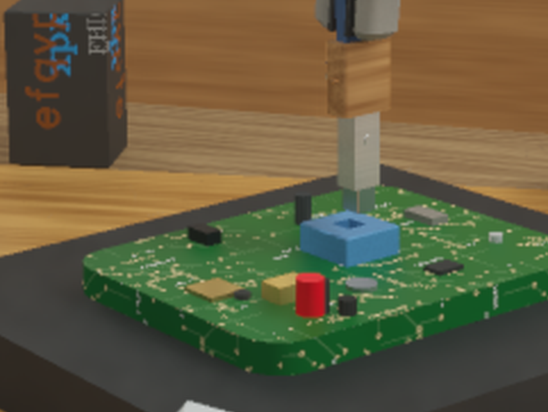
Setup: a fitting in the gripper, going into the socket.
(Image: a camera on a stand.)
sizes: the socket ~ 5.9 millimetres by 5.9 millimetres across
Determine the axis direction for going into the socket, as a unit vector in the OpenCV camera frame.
[0.05, 0.98, 0.21]
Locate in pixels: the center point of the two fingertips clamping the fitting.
[354, 31]
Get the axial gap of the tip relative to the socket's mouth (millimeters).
5
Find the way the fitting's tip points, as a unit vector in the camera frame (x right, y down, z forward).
[0.05, 0.98, 0.21]
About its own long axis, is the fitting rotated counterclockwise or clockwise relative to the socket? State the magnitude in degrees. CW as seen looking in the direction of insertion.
Hard to tell from this view: somewhere between 14° clockwise and 31° counterclockwise. I'd look again from closer, or from another side.
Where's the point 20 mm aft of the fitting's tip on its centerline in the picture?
[358, 128]
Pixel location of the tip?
[358, 209]
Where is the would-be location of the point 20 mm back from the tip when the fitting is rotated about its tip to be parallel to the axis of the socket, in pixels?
[358, 128]
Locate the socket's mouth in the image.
[349, 223]
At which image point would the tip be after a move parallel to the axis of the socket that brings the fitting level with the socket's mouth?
[358, 227]
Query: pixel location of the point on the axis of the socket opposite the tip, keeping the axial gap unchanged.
[349, 205]
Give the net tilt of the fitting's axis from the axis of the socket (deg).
0
